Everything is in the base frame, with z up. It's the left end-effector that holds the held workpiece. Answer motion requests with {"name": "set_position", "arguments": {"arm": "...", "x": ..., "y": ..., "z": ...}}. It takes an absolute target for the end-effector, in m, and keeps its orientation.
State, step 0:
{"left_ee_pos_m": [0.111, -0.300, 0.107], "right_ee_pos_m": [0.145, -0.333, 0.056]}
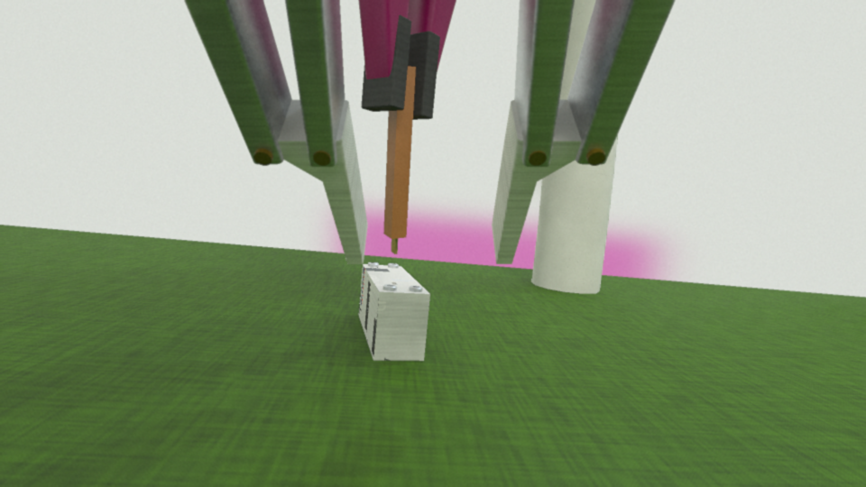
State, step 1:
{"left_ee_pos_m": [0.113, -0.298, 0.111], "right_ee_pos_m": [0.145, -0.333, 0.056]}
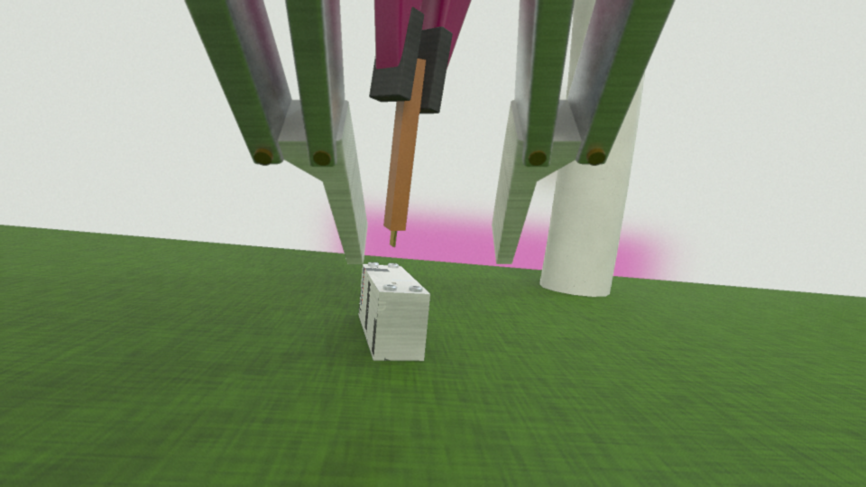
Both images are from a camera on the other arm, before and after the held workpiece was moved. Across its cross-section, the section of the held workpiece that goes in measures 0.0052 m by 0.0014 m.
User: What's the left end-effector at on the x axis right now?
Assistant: 0.113 m
